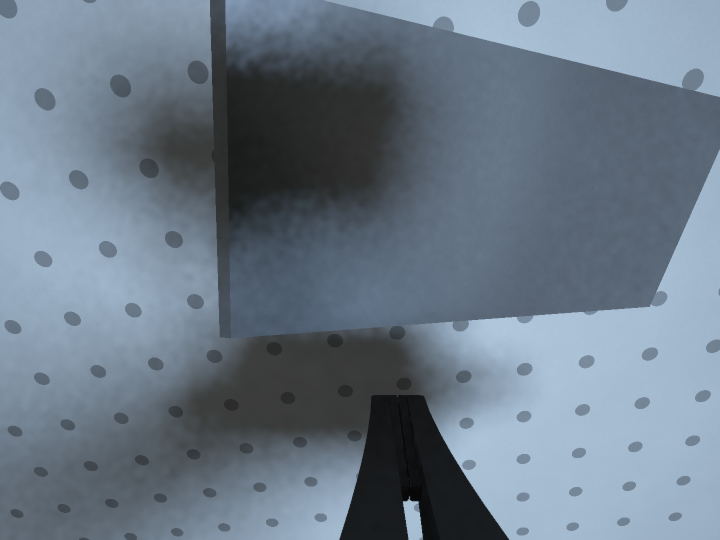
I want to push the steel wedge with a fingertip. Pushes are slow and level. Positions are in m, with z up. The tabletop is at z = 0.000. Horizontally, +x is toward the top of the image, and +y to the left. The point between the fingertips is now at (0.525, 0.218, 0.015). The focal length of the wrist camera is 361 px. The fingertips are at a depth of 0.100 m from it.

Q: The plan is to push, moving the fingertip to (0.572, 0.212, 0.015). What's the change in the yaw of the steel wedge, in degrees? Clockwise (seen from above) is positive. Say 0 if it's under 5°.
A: 0
